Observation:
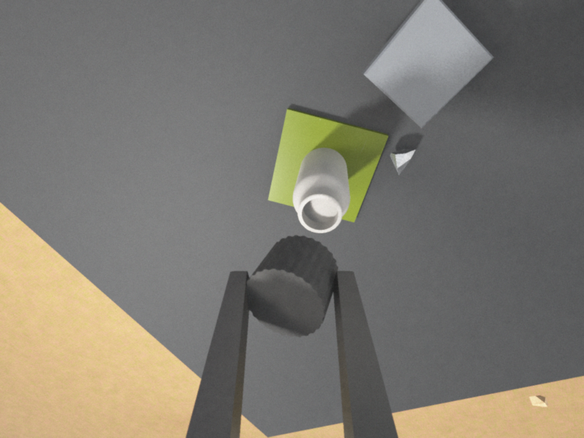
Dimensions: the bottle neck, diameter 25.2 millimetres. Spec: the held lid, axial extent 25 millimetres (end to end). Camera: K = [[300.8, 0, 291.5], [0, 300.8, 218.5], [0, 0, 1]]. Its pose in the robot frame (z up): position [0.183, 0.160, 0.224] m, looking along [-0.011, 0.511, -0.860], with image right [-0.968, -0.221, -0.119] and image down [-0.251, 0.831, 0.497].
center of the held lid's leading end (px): (302, 266)
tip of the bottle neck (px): (319, 214)
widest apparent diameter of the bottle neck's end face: 43 px
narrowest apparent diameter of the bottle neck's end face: 37 px
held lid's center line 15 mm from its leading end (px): (291, 287)
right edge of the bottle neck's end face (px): (341, 216)
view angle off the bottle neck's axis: 29 deg
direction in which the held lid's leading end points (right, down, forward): [0.33, -0.43, 0.84]
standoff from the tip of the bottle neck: 44 mm
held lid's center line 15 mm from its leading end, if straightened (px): (299, 290)
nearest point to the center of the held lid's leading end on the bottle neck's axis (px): (315, 263)
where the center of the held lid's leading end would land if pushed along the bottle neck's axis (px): (309, 217)

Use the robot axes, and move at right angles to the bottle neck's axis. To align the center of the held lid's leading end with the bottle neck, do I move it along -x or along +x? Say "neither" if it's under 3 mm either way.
-x

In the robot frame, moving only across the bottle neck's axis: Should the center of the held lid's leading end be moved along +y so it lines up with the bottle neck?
no

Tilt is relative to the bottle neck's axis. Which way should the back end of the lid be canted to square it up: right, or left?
It should be canted right.

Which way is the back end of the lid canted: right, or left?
It's canted left.

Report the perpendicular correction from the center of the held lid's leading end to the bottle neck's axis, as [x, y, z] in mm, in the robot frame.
[-5.1, -3.5, 0.0]

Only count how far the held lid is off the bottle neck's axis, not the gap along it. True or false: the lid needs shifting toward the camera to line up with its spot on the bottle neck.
True

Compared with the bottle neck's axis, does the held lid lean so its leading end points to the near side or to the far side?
far side

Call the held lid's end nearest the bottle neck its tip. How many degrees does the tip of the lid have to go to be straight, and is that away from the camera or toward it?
2°, toward the camera
